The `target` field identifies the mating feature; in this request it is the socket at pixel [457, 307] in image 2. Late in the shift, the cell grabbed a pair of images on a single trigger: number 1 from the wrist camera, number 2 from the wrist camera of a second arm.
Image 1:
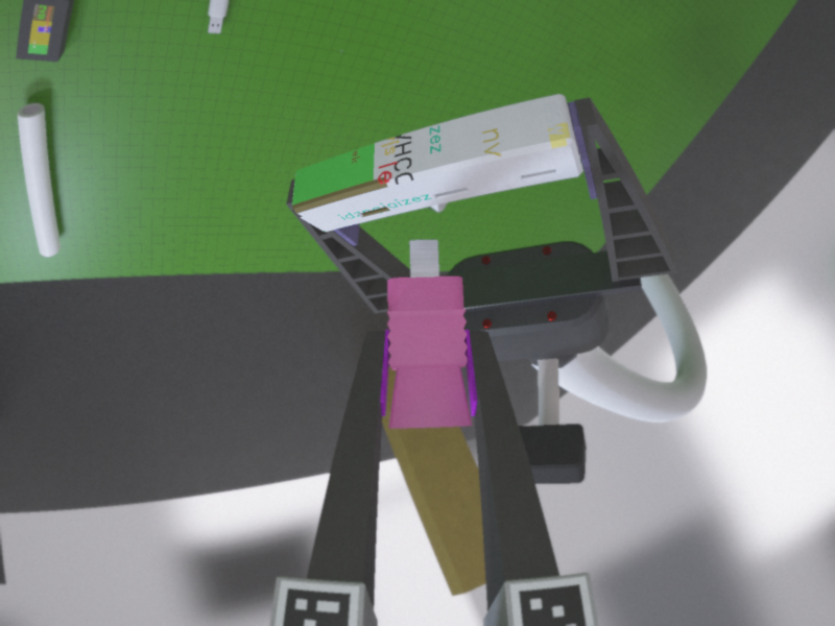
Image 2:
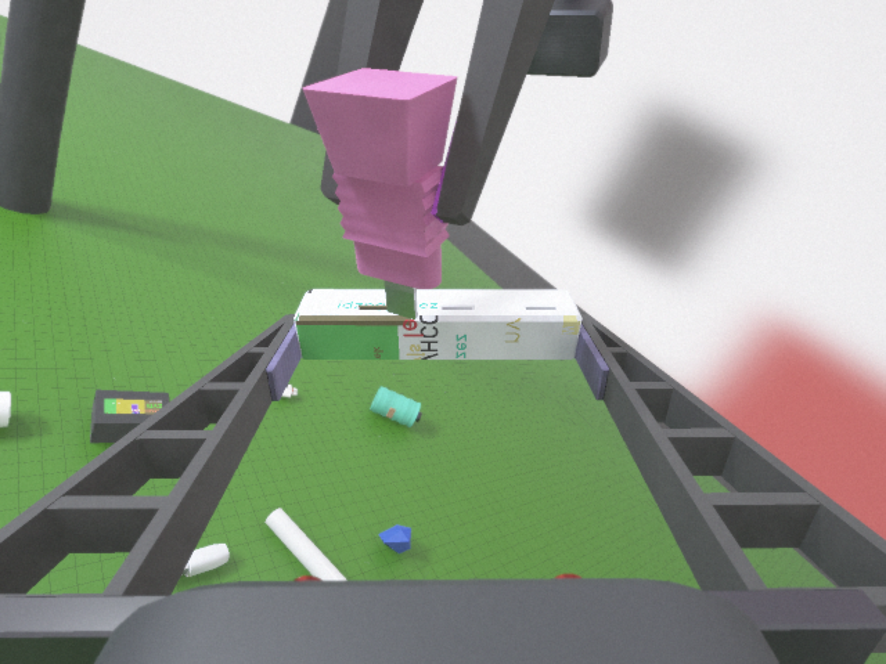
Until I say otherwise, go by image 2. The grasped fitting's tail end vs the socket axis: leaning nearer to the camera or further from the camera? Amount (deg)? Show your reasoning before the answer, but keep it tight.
If it were straight, the grasped fitting would be seen about 59° from end-on
It's seen about 54° from end-on
Its tail end leans 59 - 54 = 5° nearer to the camera, so its tip points further from the camera
=> 5° nearer
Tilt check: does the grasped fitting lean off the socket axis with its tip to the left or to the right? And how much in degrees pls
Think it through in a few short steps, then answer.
Tip at [402, 314]
50 mm back along its center line: [387, 140]
If it were straight, that would be at [393, 135]
The difference has a component of 5.0 px to the left
At about 4.27 px/mm, that's 5.0 / 4.27 = 1.2 mm
Its tail end leans asin(1.2 / 50) = 1° that way, so its tip points to the right
=> 1° right
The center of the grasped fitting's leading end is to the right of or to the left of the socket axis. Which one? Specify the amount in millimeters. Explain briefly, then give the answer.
Tip at [402, 314], socket at [457, 307]
Gap along the axis ≈ 6.7 mm
Pushed straight in, it lands at [403, 333]
Its miss has a component of 54.5 px to the left
Scale that way ≈ 3.15 px/mm
Offset = 54.5 / 3.15 = 17.3 mm
=> 17.3 mm left
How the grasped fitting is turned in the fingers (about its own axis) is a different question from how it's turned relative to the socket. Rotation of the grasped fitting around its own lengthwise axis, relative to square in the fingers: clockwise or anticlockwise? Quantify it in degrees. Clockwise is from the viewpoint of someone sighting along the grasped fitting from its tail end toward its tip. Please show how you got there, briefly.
Across its tip, its midline runs from [389, 310] to [416, 318]
Square in the fingers, that would run from [389, 310] to [416, 318]
So it's rolled about 0°
=> 0°
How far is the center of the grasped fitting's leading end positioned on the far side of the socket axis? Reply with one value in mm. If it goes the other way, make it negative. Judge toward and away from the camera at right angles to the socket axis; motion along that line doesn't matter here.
-15.4
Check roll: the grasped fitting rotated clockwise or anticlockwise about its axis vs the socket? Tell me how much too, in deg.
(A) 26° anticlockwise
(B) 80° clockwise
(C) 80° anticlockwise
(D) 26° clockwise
D
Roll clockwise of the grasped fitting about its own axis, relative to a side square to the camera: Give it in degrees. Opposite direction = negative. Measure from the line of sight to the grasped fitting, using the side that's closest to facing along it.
32
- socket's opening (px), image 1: [451, 193]
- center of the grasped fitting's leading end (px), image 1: [423, 240]
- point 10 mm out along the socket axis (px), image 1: [452, 222]
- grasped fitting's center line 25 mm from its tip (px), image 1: [426, 312]
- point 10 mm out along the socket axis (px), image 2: [458, 280]
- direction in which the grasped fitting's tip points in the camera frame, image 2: [0.01, 0.78, 0.63]
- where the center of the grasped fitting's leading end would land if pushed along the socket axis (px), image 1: [423, 223]
